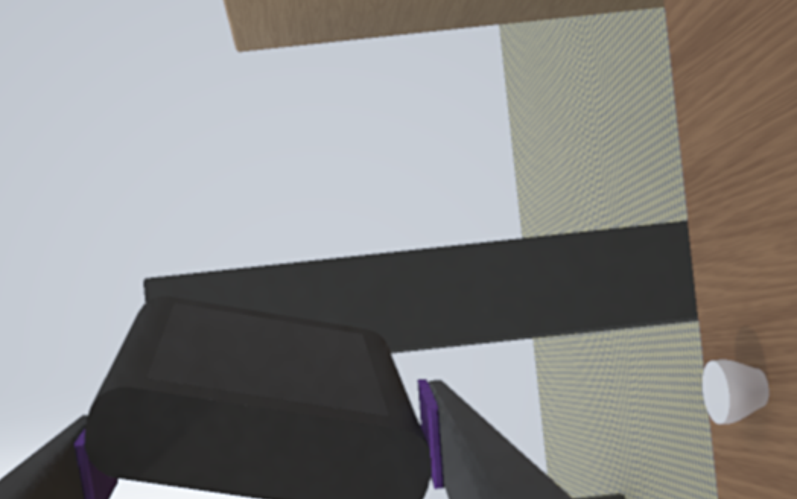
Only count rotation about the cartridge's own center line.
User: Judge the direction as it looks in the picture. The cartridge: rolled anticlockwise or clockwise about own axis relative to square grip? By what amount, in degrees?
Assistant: clockwise, 16°
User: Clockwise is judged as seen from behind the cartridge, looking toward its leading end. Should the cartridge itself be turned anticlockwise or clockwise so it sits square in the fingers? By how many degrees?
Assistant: anticlockwise, 16°
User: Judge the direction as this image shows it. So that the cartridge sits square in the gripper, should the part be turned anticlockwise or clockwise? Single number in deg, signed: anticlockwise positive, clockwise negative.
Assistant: 16
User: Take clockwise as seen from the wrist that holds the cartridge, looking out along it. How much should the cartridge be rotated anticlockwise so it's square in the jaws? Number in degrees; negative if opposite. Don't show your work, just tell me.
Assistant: 16
